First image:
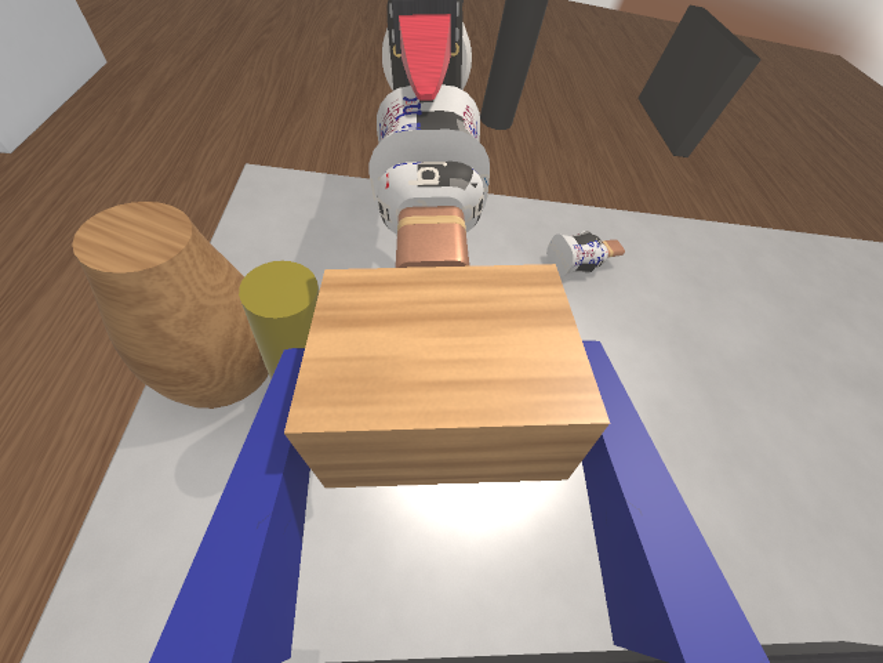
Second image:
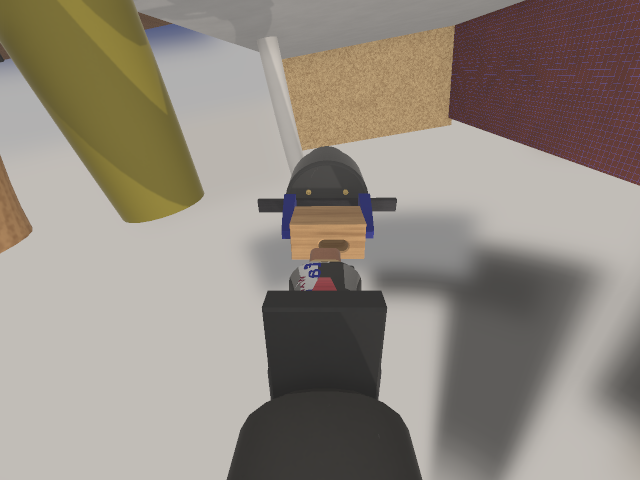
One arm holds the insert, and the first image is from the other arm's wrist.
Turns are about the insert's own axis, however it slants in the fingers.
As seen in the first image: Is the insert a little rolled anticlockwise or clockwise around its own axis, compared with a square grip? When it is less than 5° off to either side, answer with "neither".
neither
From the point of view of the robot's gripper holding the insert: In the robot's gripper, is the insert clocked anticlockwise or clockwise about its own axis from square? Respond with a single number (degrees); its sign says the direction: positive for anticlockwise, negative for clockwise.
0
